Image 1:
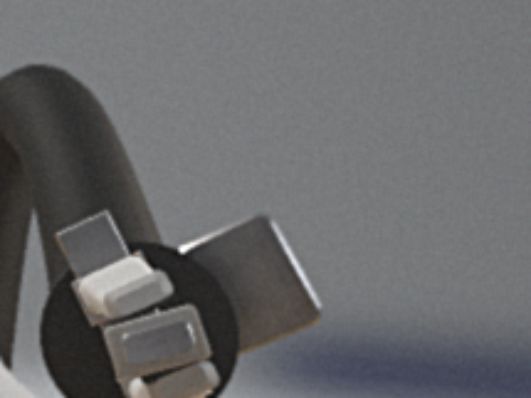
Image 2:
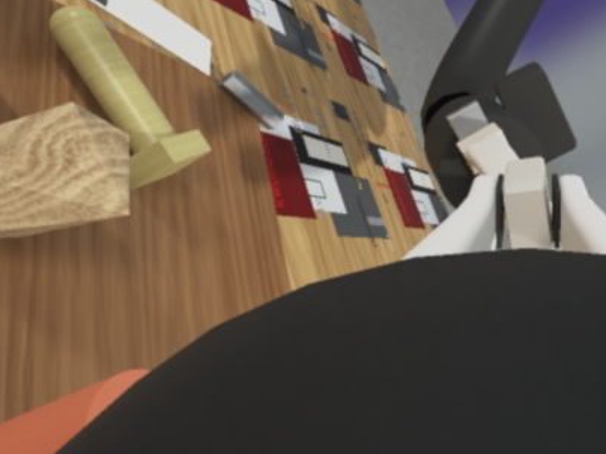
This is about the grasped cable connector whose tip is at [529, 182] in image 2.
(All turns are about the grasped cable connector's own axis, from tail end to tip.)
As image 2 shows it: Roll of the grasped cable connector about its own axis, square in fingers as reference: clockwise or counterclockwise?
Counterclockwise
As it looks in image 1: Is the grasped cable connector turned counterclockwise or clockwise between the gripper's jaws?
Clockwise
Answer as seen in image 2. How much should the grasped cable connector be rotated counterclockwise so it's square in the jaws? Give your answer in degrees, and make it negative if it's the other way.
-8
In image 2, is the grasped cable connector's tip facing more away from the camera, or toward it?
Away
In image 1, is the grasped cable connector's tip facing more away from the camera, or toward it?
Toward
